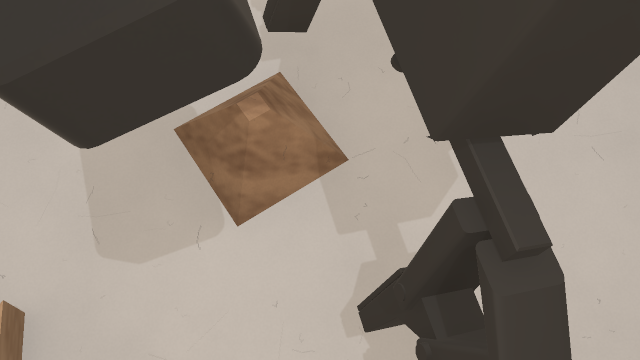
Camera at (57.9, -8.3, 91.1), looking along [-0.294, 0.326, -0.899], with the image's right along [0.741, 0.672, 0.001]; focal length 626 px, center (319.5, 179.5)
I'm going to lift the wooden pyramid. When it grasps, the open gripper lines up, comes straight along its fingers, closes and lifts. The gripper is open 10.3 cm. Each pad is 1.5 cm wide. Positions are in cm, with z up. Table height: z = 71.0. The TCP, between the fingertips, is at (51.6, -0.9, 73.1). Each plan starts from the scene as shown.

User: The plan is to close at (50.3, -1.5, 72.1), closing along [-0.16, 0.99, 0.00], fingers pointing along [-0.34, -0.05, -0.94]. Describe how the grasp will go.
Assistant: It slips out of the fingers as they lift.

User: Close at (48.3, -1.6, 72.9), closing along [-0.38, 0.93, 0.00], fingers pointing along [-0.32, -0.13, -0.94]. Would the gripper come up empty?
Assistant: Yes.
